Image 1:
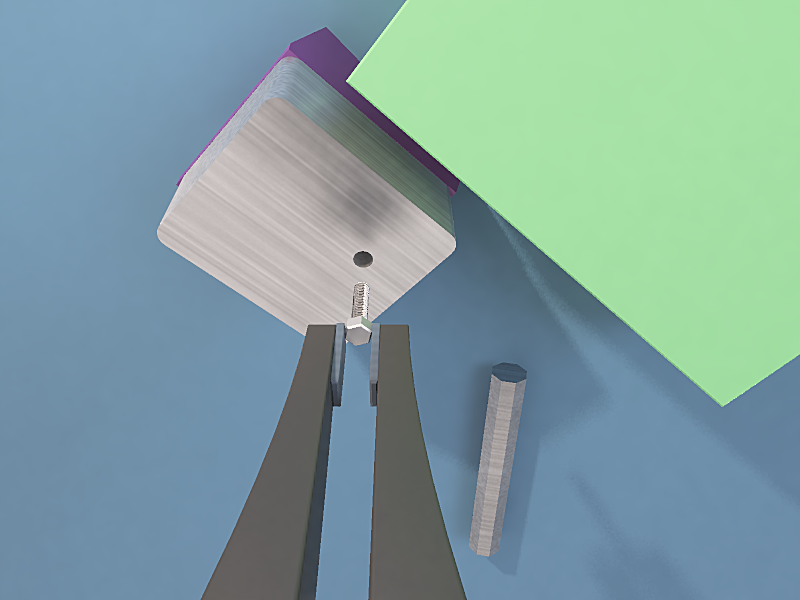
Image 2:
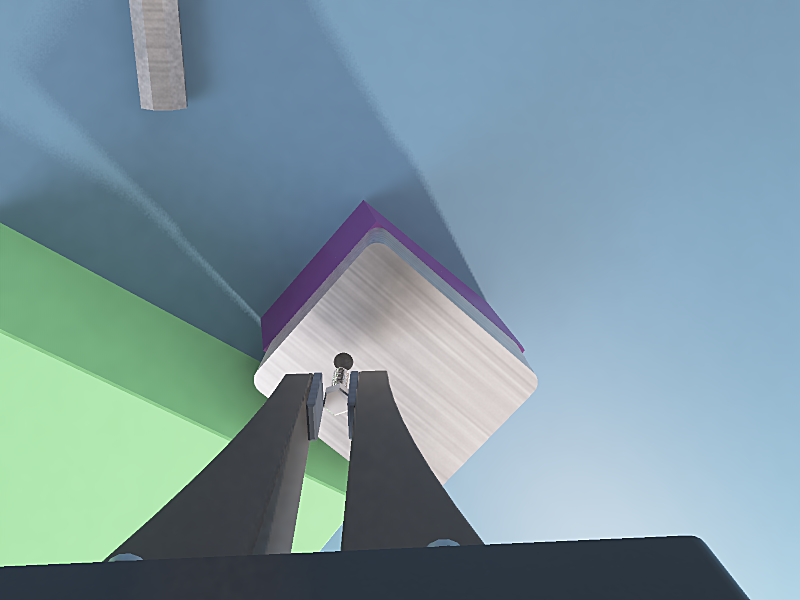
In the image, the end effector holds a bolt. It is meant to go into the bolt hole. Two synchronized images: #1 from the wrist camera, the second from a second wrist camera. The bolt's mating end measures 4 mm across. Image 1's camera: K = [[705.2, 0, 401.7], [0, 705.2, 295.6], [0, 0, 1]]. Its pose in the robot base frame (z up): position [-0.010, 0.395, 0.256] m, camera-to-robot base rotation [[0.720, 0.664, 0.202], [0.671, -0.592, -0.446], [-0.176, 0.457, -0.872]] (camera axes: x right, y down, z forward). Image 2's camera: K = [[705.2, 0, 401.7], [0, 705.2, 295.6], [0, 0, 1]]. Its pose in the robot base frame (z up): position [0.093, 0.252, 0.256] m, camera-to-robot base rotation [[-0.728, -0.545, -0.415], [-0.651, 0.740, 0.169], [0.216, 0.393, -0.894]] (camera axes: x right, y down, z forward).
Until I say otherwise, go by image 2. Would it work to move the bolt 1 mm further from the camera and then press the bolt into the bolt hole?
Yes. It's already straight, so go ahead.

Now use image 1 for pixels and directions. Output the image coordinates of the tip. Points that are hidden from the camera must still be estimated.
(361, 287)

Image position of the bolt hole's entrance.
(363, 259)

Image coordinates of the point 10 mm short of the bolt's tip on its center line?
(359, 312)

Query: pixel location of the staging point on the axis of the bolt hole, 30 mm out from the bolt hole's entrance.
(358, 331)

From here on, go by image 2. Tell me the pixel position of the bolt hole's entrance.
(343, 362)

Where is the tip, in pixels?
(340, 374)

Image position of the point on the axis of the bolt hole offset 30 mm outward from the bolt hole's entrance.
(336, 404)

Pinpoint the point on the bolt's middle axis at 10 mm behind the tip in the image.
(338, 388)

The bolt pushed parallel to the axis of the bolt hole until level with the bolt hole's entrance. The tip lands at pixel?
(343, 359)

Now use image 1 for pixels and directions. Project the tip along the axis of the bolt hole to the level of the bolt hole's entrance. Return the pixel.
(363, 261)

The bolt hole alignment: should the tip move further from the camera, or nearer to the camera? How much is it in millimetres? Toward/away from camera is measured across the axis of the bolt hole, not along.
1 mm nearer
